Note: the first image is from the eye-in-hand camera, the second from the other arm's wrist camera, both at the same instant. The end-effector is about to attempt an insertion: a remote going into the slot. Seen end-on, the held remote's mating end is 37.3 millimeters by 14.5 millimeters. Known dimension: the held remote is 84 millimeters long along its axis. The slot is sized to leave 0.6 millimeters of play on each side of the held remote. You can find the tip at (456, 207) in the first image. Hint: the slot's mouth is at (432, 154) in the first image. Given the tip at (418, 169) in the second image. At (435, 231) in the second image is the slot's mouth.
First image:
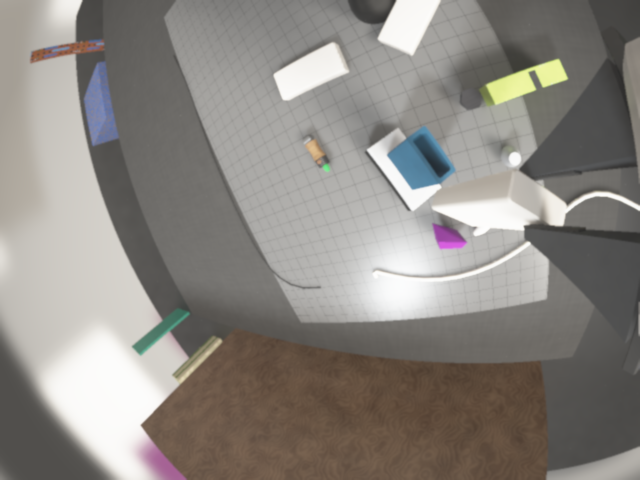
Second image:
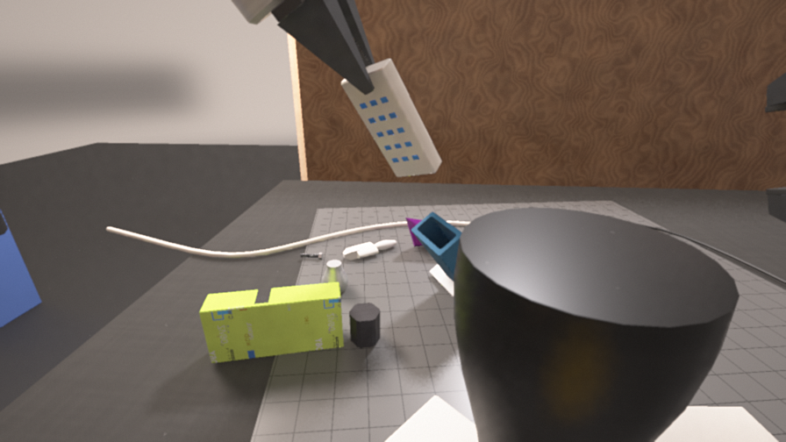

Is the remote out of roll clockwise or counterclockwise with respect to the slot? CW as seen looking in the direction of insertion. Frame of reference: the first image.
counterclockwise
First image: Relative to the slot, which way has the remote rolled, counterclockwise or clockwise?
counterclockwise
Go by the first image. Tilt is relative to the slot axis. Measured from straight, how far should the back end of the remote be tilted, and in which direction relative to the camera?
5°, away from the camera
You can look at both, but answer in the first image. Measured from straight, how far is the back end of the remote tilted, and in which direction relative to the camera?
5°, toward the camera
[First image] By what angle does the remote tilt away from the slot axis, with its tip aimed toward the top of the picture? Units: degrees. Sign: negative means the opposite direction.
-2
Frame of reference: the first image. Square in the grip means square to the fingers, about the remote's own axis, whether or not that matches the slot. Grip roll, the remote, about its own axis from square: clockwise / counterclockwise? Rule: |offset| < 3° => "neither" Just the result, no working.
clockwise
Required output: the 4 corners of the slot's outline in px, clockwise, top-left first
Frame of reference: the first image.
(411, 140), (424, 130), (451, 168), (439, 179)
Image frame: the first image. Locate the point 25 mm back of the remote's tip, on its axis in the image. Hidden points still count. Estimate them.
(473, 206)
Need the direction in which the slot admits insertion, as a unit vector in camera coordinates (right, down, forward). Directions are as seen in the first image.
[-0.02, -0.10, 0.99]
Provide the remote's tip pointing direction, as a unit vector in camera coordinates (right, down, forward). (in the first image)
[0.07, -0.09, 0.99]
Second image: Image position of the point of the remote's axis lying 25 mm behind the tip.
(404, 144)
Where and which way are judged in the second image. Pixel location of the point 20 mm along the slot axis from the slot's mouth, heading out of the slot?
(422, 213)
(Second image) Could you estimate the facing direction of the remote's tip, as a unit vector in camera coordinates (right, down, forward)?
[0.47, 0.68, 0.56]
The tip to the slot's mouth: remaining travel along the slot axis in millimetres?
28.4 mm
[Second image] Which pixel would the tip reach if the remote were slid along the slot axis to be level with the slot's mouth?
(436, 195)
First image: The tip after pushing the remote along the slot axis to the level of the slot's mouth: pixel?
(437, 208)
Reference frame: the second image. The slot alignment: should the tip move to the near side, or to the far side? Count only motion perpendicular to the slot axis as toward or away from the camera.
near side
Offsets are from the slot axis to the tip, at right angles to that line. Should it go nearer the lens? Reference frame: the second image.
Yes
